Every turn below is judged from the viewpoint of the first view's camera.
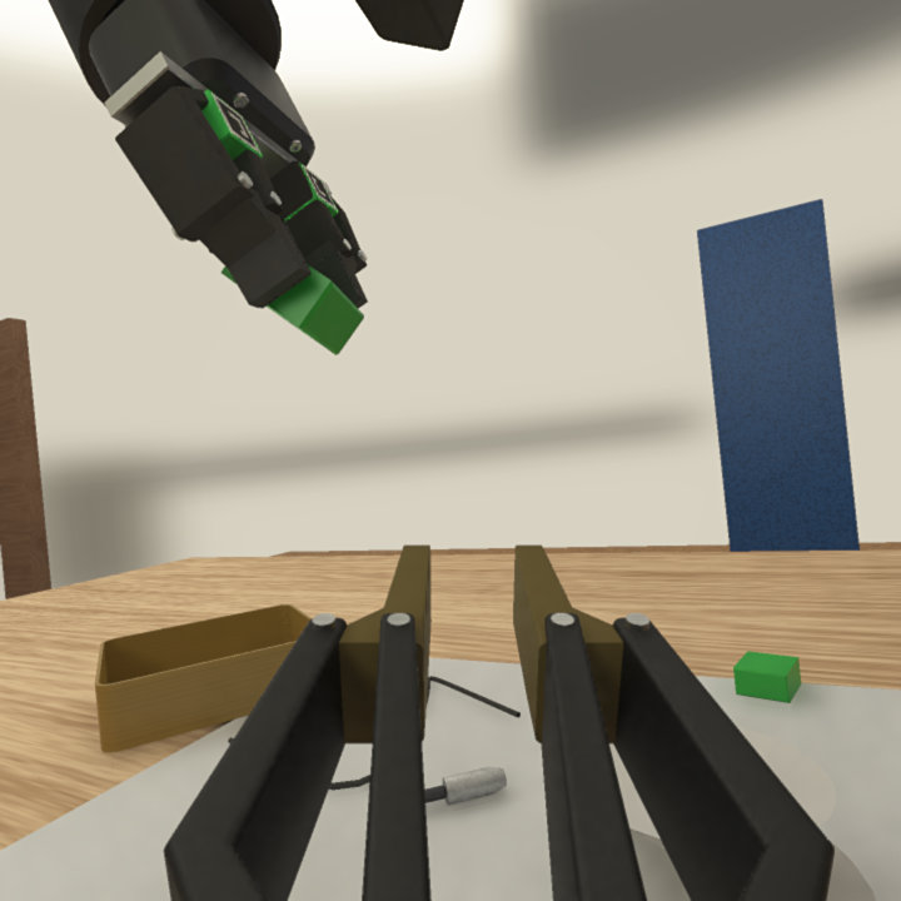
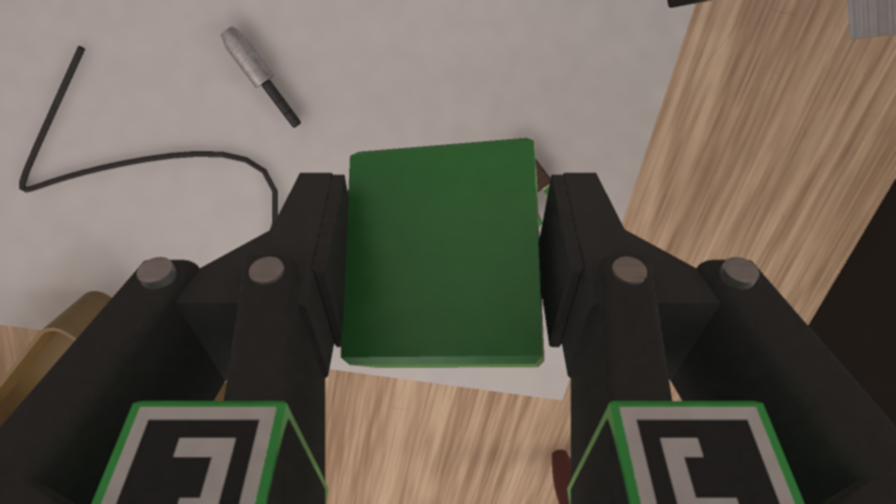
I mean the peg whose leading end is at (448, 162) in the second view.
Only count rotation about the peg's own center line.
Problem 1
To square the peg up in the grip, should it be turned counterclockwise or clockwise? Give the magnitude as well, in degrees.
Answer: counterclockwise, 11°
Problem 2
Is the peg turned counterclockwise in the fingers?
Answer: no
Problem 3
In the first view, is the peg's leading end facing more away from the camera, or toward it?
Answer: toward
